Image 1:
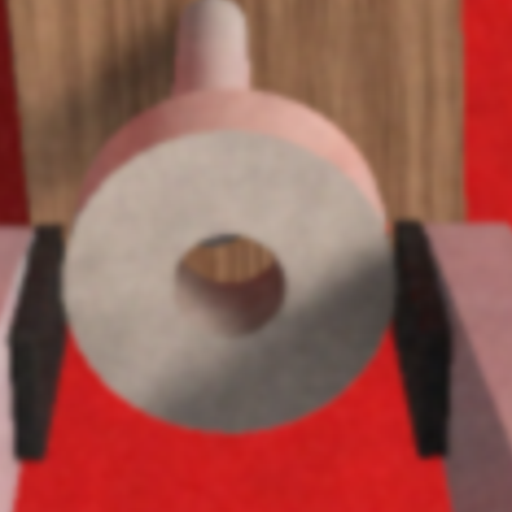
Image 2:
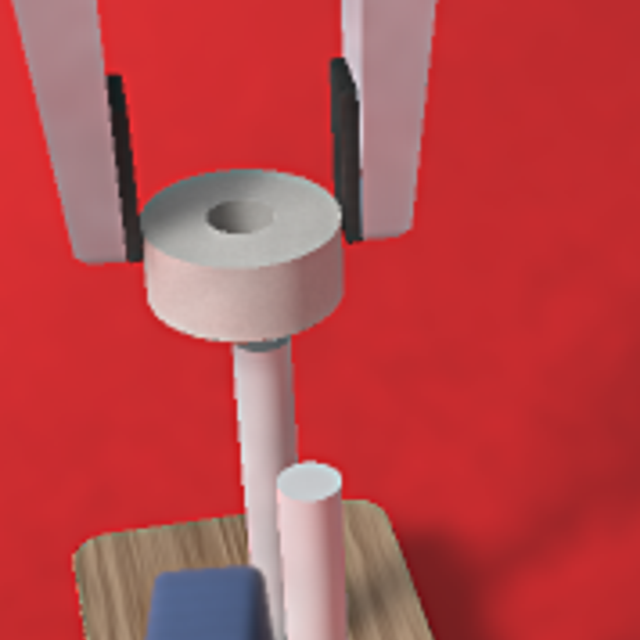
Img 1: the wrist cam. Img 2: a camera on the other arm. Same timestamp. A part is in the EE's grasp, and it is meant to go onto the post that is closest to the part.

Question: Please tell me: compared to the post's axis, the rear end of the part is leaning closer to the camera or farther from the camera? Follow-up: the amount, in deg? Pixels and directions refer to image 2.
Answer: 0 degrees
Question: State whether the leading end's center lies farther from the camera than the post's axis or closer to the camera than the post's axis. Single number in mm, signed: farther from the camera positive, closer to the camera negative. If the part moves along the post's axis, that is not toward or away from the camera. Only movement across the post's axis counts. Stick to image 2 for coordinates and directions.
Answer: 0
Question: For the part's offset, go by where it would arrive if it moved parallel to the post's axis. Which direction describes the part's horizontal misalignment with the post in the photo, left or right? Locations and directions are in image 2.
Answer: Left
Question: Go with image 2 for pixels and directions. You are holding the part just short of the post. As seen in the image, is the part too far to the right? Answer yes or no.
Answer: No
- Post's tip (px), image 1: [210, 205]
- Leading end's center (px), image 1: [228, 234]
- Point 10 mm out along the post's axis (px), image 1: [209, 249]
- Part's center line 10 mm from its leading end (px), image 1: [229, 283]
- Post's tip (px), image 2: [260, 336]
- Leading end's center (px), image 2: [246, 291]
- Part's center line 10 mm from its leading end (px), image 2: [241, 221]
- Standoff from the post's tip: 7 mm
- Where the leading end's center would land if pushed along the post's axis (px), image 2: [249, 337]
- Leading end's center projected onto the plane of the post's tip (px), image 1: [228, 203]
